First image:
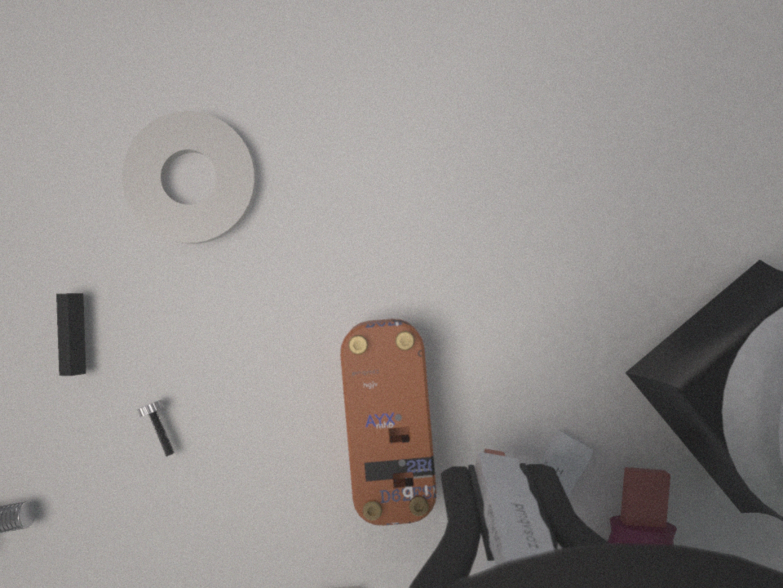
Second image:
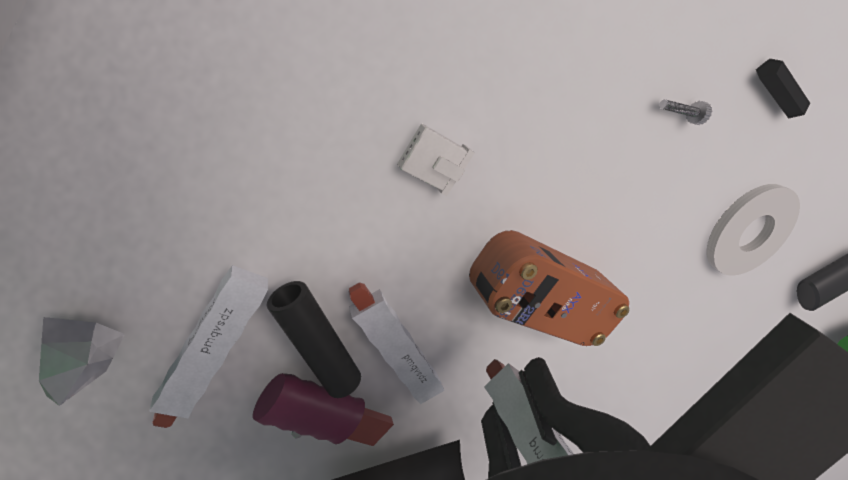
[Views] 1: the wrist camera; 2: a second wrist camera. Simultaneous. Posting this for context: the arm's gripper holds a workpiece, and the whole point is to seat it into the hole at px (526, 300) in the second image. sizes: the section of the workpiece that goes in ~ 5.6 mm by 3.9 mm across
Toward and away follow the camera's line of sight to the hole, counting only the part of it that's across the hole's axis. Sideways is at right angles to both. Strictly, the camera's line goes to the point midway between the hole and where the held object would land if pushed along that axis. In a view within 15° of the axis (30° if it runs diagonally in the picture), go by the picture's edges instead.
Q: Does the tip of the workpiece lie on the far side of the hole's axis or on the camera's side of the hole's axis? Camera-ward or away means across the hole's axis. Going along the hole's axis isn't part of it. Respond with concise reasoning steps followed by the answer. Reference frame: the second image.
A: The second image: leading end at [492, 364], hole at [526, 300]
The first image: leading end at [492, 454], hole at [403, 480]
Let g be the gap along the axis, d the offset away from the second image's camera, and s the offset to the right in the second image
s ≈ -20.6 mm
In the second image it looks 10.0 mm out along the axis: 0.75 g + 0.66 d + 0.06 s = 10.0
In the first image it looks -4.4 mm out along the axis: 0.34 g - 0.83 d - 0.45 s = -4.4
Solving: g = 0.4 mm, d = 16.6 mm
Answer: Far side

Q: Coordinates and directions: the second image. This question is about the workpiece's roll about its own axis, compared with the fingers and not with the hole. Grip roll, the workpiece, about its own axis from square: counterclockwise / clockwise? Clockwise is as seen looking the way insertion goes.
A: Clockwise

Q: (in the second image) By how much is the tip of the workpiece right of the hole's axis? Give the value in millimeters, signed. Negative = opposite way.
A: -20.6

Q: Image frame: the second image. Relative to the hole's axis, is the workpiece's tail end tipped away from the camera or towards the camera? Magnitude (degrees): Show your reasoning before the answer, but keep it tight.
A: If it were straight, the workpiece would be seen about 53° from end-on
It's seen about 45° from end-on
Its tail end leans 53 - 45 = 8° towards the camera, so its leading end points away from the camera
Answer: 8° towards

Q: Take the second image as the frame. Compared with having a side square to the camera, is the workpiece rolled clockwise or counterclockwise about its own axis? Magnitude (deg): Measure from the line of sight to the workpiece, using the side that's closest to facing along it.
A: 18° counterclockwise

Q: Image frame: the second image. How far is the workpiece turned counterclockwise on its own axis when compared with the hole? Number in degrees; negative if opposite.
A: -14

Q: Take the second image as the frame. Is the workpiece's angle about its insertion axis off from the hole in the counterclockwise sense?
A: No.
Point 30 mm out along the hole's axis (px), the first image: [408, 526]
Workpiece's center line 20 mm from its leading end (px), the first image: [503, 487]
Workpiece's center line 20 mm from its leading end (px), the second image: [518, 406]
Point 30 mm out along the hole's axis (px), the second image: [581, 369]
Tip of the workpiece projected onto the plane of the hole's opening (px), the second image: [492, 363]
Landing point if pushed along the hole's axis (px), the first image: [492, 453]
